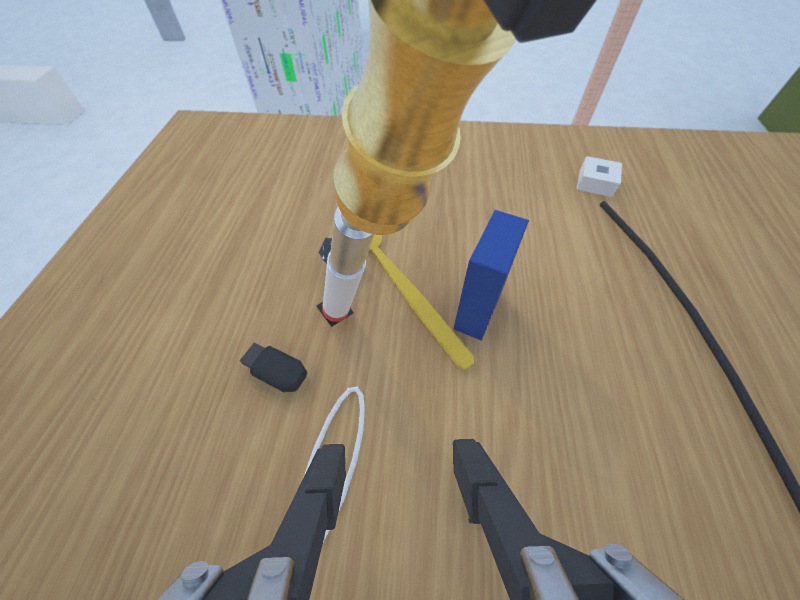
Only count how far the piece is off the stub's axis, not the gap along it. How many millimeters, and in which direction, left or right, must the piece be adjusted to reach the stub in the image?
4.5 mm, left
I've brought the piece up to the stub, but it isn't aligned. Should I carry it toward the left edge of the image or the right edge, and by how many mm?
The left edge, 4.5 mm
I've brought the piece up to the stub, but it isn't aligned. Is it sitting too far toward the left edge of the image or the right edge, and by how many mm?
The right edge, 4.5 mm
